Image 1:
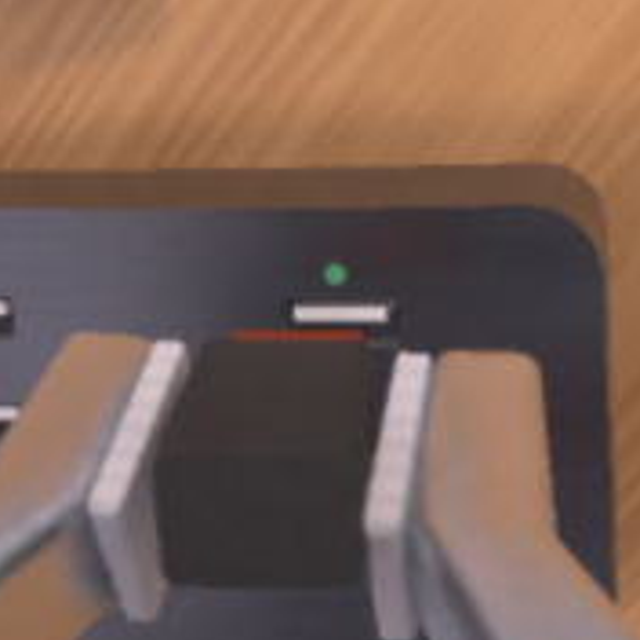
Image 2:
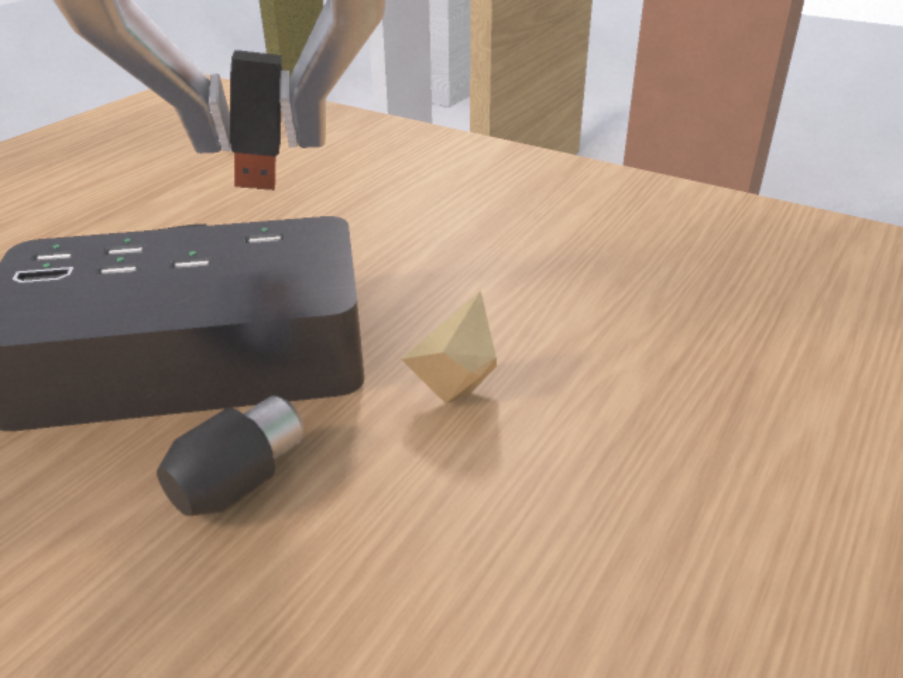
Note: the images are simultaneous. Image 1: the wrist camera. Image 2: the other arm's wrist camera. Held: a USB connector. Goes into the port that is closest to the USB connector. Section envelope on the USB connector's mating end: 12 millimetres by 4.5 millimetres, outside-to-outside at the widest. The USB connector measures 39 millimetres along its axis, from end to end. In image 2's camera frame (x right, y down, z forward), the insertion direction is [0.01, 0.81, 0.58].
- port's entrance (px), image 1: (339, 324)
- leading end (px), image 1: (297, 355)
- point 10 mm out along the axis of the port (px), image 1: (318, 350)
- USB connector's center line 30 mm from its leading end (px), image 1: (268, 473)
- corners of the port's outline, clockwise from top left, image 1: (279, 300), (397, 300), (400, 347), (282, 346)
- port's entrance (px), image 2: (264, 237)
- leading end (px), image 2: (255, 186)
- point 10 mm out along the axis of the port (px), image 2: (259, 209)
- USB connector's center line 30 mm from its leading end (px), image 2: (256, 89)
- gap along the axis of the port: 17.2 mm
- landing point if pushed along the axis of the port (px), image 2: (263, 235)
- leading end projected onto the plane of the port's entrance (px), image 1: (335, 308)
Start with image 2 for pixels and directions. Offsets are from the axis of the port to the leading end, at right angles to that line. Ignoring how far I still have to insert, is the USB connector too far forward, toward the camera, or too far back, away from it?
It's too far back.
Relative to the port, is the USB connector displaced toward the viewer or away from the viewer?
Away from the viewer
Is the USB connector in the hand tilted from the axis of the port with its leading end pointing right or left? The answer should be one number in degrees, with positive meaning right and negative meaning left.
-9
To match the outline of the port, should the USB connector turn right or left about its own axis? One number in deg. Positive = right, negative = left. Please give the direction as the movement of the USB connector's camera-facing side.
2
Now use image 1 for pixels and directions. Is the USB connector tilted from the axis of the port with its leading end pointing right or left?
left
